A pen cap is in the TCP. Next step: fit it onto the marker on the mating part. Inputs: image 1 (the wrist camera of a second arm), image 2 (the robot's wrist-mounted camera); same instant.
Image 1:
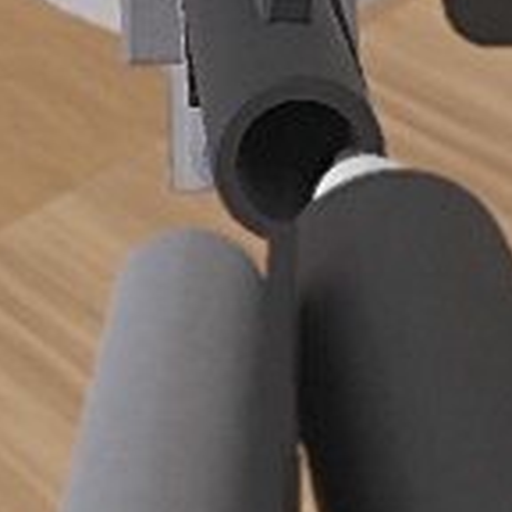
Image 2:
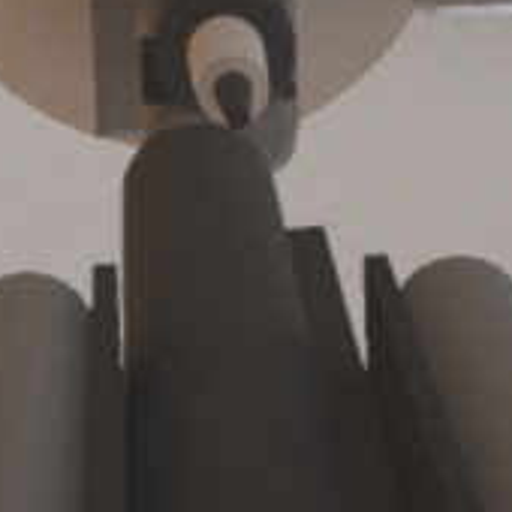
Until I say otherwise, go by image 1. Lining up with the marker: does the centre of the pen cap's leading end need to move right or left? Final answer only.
Right
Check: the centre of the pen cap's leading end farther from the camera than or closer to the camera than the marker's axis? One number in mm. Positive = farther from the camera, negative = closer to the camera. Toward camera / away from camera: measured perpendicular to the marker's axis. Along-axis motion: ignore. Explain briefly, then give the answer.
Image 1: leading end at (299, 162), marker at (351, 164)
Image 2: leading end at (198, 194), marker at (238, 117)
Let g be the gap along the axis, d the offset away from image 1's camera, and s the offset to the right in image 1
s ≈ -2.8 mm
In image 1 it looks 1.1 mm out along the axis: 0.35 g - 0.94 d - 0.03 s = 1.1
In image 2 it looks -3.7 mm across the axis (right is positive): -0.91 d + 0.42 s = -3.7
Solving: g = 10.4 mm, d = 2.8 mm
Answer: 2.8
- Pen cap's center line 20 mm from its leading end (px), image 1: (272, 65)
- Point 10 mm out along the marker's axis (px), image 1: (331, 108)
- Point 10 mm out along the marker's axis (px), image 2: (247, 163)
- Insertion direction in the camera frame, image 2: [0.04, -0.17, 0.98]
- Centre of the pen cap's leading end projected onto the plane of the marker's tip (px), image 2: (192, 144)
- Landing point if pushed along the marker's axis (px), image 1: (317, 225)
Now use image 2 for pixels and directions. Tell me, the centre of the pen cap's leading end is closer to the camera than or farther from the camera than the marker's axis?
Farther
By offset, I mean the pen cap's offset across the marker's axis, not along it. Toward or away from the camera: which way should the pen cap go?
Toward the camera
